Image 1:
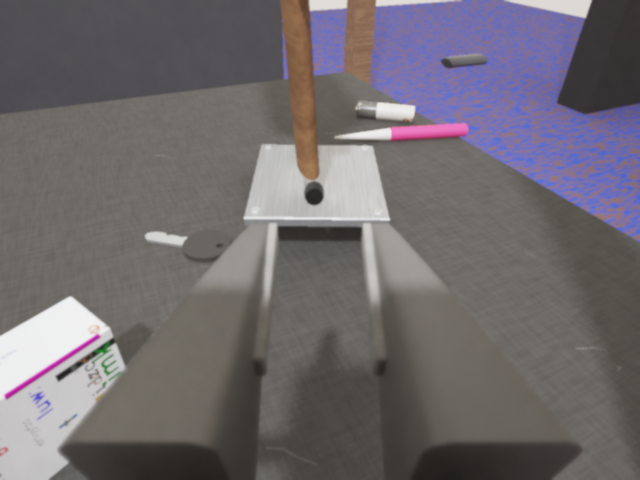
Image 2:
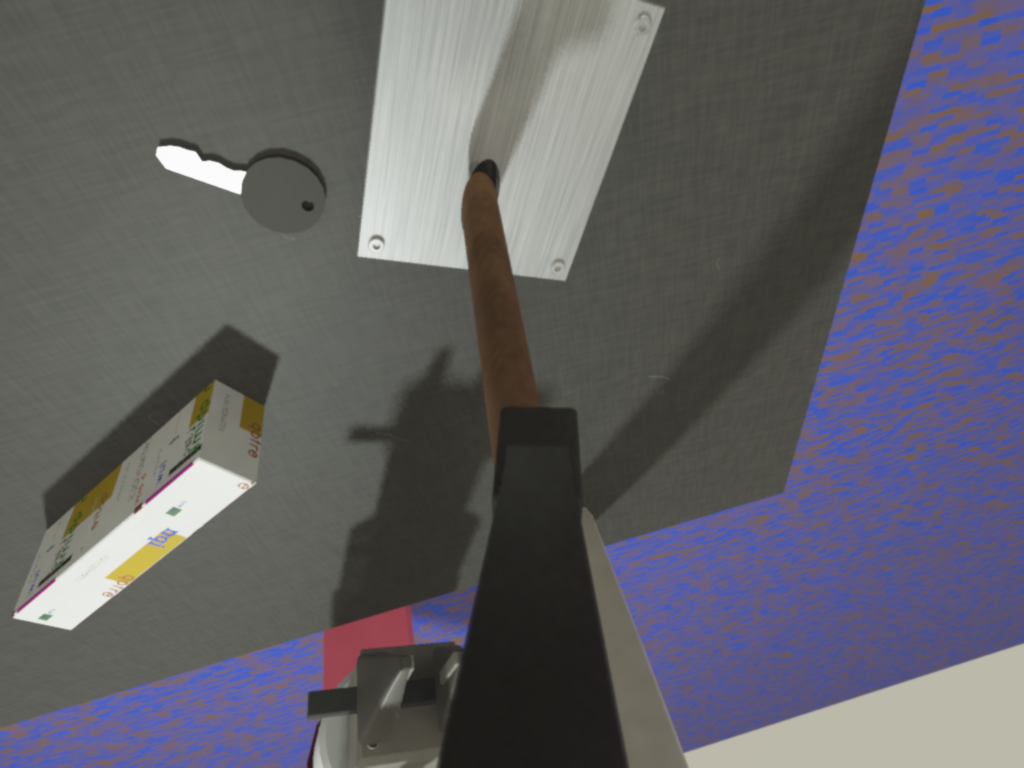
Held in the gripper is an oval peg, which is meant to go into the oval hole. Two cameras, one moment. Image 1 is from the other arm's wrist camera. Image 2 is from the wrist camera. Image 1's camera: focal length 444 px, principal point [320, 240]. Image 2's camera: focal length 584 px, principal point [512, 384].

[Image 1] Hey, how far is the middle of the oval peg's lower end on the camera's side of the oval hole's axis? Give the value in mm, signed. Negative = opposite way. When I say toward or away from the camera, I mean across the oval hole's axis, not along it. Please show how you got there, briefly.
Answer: Image 1: tip at [307, 166], oval hole at [314, 192]
Image 2: tip at [479, 213], oval hole at [480, 200]
Let g be the gap along the axis, d the offset away from image 1's camera, and s the offset to the right in image 1
s ≈ -3.6 mm
In image 1 it looks 14.1 mm out along the axis: 0.86 g + 0.51 d = 14.1
In image 2 it looks 3.2 mm out along the axis: 0.45 g - 0.73 d + 0.51 s = 3.2
Solving: g = 15.0 mm, d = 2.3 mm
Final answer: -2.3

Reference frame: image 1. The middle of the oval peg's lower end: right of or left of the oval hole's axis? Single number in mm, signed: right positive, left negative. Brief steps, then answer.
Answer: Tip at [307, 166], oval hole at [314, 192]
Gap along the axis ≈ 15.0 mm
Pushed straight in, it lands at [307, 190]
Its miss has a component of 6.4 px left
Scale that way ≈ 1.8 px/mm
Offset = 6.4 / 1.8 = 3.6 mm
Final answer: -3.6

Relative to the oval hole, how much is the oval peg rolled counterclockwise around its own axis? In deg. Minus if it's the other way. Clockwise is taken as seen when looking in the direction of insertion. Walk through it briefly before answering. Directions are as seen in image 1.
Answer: Across its tip, its midline runs from [298, 168] to [317, 164]
Matched to the oval hole, that would run from [297, 166] to [317, 165]
So it's rolled about 15° counterclockwise
Final answer: +15

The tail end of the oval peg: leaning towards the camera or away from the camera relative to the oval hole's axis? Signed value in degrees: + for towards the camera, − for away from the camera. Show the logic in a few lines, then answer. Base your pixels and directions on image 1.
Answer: If it were straight, the oval peg would be seen about 63° from end-on
It's seen about 55° from end-on
Its tail end leans 63 - 55 = 8° towards the camera, so its tip points away from the camera
Final answer: +8

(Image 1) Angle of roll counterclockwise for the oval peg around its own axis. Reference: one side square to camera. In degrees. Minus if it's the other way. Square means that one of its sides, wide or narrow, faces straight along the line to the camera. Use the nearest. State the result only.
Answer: +11
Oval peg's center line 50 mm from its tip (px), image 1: [300, 75]
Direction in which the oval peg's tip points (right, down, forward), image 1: [0.05, 0.71, 0.70]
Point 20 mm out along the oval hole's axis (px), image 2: [493, 230]
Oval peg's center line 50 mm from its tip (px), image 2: [499, 331]
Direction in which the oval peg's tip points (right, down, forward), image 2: [-0.13, -0.75, 0.65]
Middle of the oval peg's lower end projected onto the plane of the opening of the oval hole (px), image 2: [470, 191]

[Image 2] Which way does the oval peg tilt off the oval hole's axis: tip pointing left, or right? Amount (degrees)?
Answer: Right, 7°

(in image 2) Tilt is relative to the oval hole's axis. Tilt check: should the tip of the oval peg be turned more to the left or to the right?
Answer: left

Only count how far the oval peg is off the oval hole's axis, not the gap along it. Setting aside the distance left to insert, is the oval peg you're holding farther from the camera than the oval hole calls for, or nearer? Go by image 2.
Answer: Nearer

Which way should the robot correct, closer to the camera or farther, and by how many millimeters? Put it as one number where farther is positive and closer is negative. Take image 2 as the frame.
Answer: +4.0 mm
